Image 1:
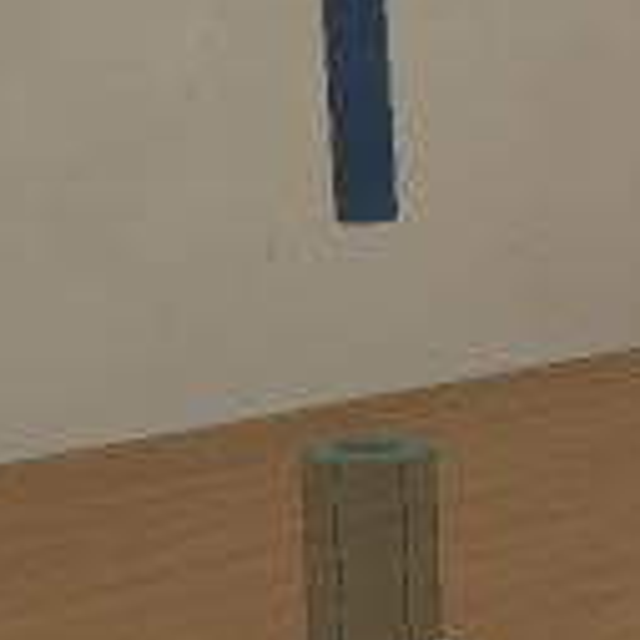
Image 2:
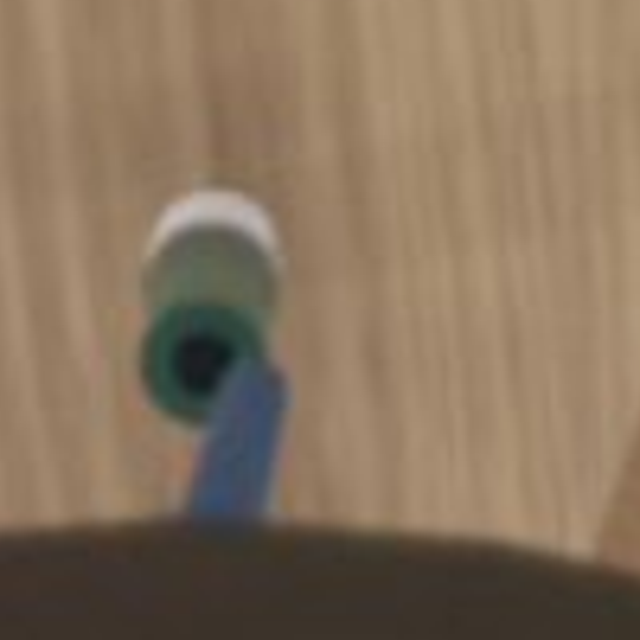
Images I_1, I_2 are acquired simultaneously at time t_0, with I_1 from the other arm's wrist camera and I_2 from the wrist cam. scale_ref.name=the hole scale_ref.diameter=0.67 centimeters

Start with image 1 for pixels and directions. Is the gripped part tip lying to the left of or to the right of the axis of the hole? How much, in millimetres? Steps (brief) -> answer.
Leading end at (366,218), hole at (367,446)
Gap along the axis ≈ 21.4 mm
Pushed straight in, it lands at (375,435)
Its miss has a component of 8.2 px to the right
Scale that way ≈ 10.37 px/mm
Offset = 8.2 / 10.37 = 0.8 mm
Answer: right, 0.8 mm
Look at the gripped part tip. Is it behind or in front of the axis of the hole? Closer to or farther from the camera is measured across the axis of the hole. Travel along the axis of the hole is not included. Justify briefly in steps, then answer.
Leading end at (366,218), hole at (367,446)
Gap along the axis ≈ 21.4 mm
Pushed straight in, it lands at (375,435)
Its miss has a component of 10.4 px away from the viewer
Scale that way ≈ 2.0 px/mm
Offset = 10.4 / 2.0 = 5.2 mm
Answer: behind
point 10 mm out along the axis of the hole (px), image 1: (363,343)
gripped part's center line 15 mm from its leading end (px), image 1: (357,63)
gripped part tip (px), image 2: (256,389)
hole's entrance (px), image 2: (203,364)
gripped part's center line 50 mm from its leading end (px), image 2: (223,507)
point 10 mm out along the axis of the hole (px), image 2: (201,381)
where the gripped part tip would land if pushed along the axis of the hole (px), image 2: (255,353)
